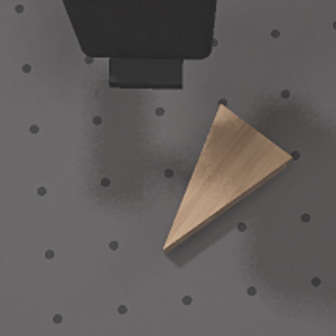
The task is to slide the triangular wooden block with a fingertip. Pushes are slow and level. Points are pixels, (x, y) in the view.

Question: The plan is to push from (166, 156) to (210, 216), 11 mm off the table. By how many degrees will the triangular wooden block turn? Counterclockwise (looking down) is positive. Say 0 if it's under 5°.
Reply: 34
